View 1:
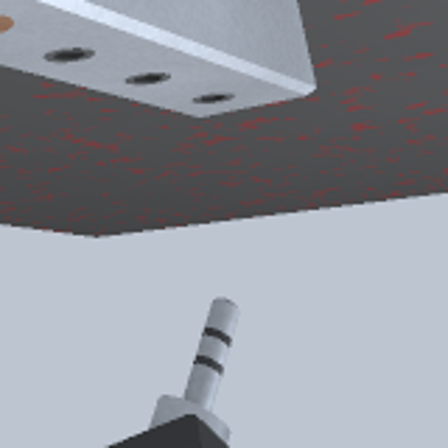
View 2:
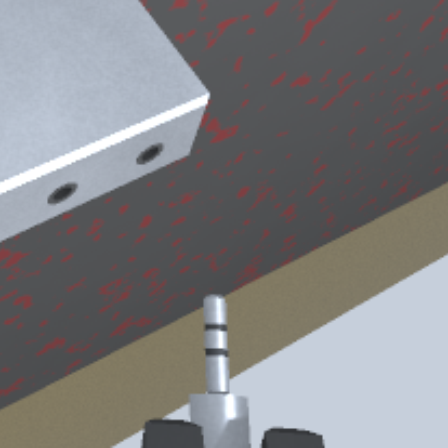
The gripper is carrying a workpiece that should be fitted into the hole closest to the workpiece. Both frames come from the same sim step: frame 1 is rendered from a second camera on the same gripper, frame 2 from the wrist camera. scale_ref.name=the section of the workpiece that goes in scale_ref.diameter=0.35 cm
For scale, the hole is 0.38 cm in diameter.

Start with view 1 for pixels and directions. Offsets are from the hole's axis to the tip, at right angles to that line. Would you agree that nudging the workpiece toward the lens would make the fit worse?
Yes
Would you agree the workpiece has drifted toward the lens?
Yes
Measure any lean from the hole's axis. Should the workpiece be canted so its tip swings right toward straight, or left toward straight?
Left
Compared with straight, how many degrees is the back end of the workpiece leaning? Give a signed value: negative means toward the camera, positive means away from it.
-22°
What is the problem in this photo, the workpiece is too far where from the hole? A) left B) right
A
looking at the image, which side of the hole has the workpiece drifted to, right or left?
left
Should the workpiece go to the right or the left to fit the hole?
It should go to the right.
